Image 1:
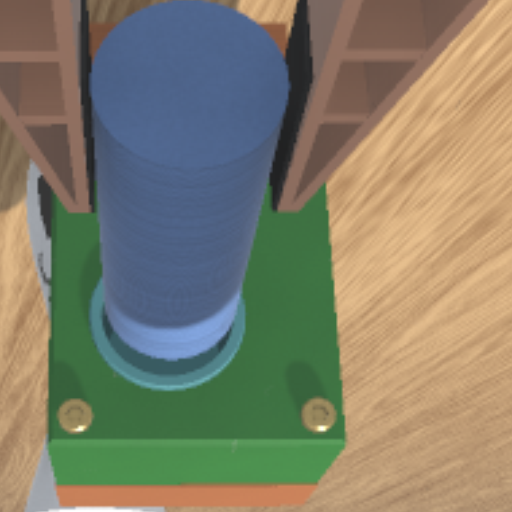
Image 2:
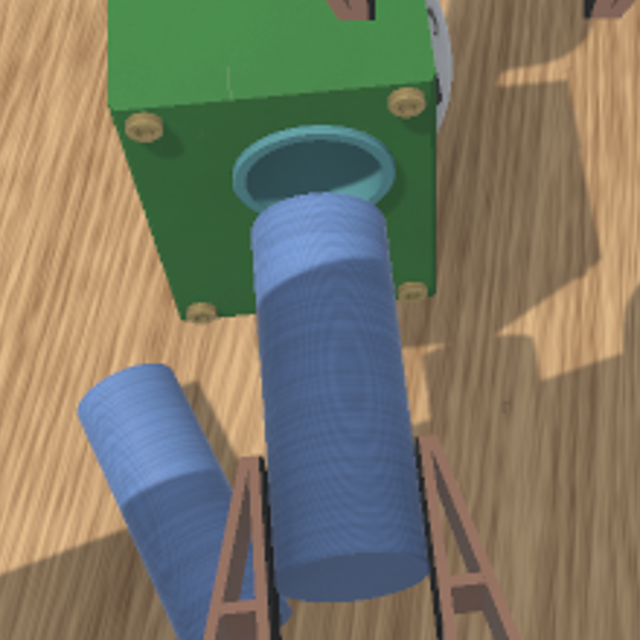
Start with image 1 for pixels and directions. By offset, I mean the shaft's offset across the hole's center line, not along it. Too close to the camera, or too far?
Too close.
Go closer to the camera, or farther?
Farther.
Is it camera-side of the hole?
Yes.
